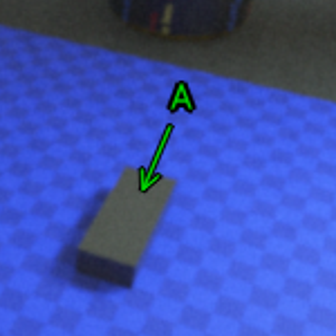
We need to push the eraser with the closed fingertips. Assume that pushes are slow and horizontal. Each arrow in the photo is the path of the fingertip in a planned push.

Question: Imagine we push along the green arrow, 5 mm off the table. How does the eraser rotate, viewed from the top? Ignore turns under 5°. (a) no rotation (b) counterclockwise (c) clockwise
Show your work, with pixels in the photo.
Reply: The push goes from (170, 126) to (143, 189).
In the photo, it goes mostly down.
The center of mass is at (128, 224).
The push's line passes through the center of mass.
Pushing down, through the center of mass, slides it with almost no turn.
Answer: a
